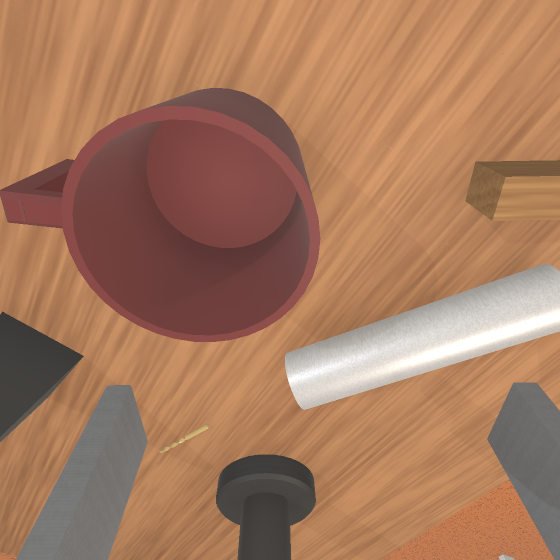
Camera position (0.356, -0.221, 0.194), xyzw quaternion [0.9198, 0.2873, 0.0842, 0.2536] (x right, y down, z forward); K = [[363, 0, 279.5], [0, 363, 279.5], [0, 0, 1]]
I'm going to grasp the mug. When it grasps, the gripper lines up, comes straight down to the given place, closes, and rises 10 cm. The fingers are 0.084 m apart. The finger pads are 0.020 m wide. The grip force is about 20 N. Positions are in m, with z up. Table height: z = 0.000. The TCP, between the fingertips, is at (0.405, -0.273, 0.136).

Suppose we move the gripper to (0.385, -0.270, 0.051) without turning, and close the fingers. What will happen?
It's held firmly, and lifts cleanly.
